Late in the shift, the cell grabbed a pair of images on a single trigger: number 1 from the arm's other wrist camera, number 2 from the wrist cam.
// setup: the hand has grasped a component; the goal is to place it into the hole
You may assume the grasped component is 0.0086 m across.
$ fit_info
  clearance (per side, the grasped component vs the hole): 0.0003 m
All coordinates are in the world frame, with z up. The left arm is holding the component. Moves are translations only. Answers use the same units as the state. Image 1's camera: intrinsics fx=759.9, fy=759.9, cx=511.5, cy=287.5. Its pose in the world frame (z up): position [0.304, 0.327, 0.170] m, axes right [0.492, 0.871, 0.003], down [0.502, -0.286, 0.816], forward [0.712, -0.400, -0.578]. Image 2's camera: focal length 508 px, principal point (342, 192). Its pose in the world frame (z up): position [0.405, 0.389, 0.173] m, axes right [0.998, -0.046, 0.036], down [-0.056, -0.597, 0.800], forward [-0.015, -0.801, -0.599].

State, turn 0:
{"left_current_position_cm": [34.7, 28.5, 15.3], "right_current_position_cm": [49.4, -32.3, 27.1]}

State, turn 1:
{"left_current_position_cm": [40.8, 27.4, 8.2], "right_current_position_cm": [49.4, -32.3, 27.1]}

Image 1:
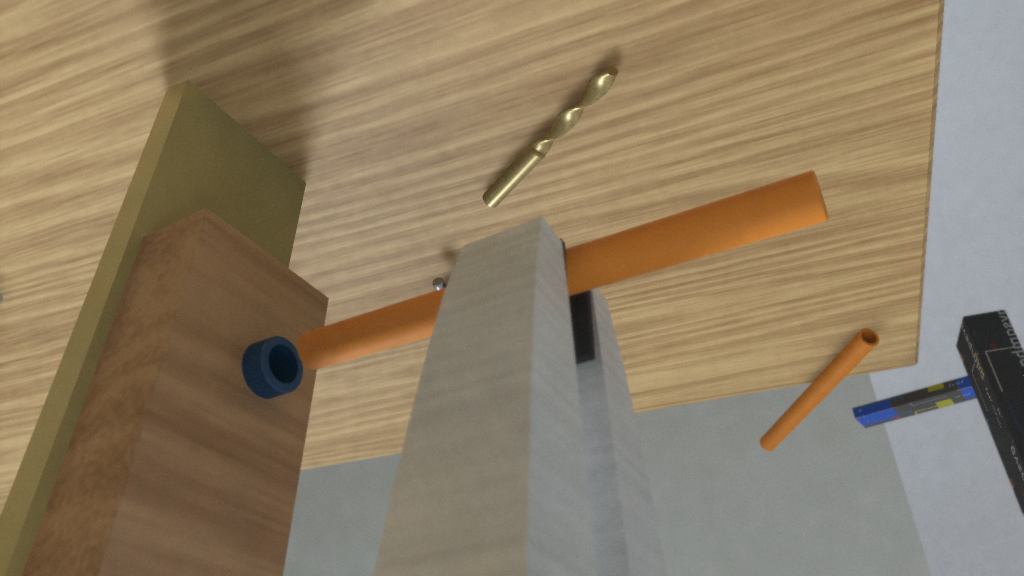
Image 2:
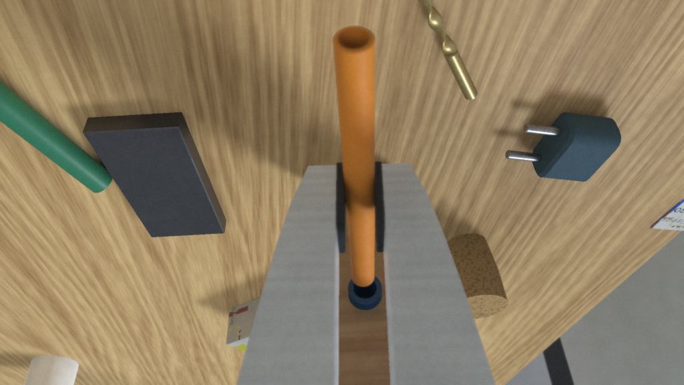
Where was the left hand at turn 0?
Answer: [34.7, 28.5, 15.3]
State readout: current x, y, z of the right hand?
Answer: [49.4, -32.3, 27.1]
